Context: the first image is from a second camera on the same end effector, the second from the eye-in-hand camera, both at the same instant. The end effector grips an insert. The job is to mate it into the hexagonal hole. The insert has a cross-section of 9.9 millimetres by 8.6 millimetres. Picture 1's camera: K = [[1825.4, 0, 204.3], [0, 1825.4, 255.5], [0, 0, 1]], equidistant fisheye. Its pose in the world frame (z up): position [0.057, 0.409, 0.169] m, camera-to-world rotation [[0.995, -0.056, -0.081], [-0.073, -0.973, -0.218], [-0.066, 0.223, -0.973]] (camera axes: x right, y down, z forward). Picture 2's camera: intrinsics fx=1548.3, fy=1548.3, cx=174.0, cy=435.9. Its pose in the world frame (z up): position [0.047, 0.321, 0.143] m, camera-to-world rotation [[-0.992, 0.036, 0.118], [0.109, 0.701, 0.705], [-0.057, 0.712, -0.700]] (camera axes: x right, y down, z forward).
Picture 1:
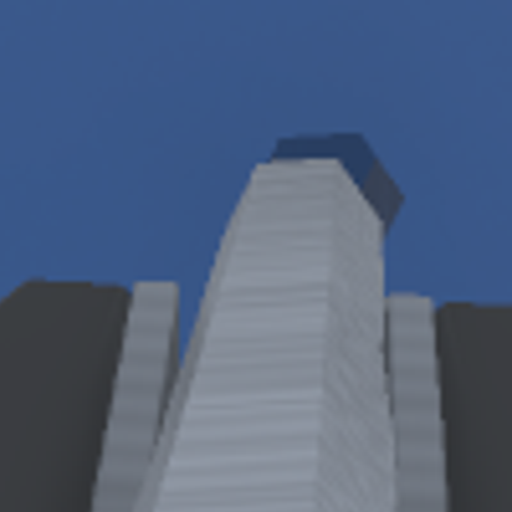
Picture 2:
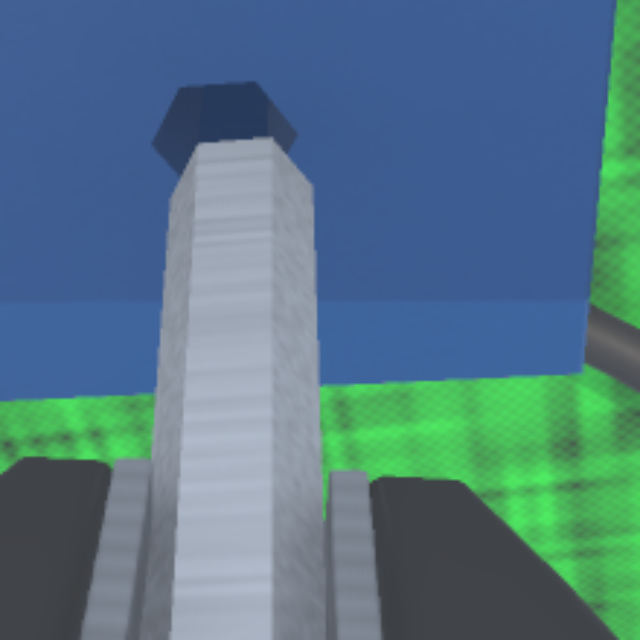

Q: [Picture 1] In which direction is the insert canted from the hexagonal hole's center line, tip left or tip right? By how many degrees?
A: 1 deg right
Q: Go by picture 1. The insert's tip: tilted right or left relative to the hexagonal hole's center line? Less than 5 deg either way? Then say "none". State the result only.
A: none
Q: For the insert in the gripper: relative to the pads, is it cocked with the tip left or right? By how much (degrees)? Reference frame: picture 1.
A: 1 deg right
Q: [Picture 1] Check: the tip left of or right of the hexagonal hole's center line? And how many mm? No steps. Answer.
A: 1 mm left
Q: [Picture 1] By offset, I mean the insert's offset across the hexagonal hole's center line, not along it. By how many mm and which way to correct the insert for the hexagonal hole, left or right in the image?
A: 1 mm right
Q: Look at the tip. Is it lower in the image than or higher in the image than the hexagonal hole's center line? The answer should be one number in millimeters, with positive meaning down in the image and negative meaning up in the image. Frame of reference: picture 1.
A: 0
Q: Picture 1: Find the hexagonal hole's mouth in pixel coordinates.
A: (324, 203)
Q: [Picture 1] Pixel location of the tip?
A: (302, 226)
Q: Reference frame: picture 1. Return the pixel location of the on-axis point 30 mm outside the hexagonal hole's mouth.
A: (323, 318)
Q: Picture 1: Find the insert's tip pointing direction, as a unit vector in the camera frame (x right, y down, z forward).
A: [0.08, -0.22, 0.97]
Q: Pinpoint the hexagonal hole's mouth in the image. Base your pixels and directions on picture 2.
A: (224, 139)
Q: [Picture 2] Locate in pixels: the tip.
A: (241, 192)
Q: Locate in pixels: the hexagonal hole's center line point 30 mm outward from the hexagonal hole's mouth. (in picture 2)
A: (206, 434)
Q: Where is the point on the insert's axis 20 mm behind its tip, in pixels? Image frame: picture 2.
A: (236, 391)
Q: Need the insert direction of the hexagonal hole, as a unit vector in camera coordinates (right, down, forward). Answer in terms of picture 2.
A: [0.06, -0.71, 0.70]
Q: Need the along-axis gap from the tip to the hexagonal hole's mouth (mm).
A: 7
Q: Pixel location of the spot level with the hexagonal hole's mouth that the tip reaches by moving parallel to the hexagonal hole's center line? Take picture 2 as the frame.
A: (243, 137)
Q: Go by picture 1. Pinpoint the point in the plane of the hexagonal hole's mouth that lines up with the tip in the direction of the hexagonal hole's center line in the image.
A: (303, 206)
